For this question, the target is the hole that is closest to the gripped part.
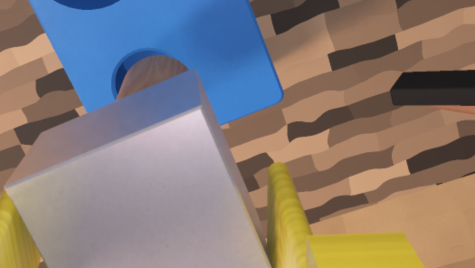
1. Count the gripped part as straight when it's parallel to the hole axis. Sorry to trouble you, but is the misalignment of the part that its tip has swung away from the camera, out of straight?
Yes
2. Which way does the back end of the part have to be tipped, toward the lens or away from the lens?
Away from the lens
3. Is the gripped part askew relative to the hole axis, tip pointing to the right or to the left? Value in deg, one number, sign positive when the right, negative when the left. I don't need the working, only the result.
0.8
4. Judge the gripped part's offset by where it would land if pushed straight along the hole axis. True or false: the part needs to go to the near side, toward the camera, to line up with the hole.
False
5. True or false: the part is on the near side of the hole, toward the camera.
True
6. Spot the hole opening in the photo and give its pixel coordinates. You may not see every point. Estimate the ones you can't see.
[149, 84]
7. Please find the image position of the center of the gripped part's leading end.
[159, 91]
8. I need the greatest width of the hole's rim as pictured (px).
69 px
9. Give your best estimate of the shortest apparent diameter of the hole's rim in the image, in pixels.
65 px
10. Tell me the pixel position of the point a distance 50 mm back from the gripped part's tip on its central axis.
[155, 131]
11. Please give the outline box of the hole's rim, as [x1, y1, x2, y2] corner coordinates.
[114, 51, 184, 116]
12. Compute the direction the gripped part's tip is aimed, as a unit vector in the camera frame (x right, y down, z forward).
[0.03, -0.28, 0.96]
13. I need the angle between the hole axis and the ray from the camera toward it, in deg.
20.0 deg
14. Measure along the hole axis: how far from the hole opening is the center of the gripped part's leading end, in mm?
21.6 mm
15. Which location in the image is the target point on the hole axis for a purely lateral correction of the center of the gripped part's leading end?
[147, 104]
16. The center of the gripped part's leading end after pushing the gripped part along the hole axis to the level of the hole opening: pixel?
[160, 73]
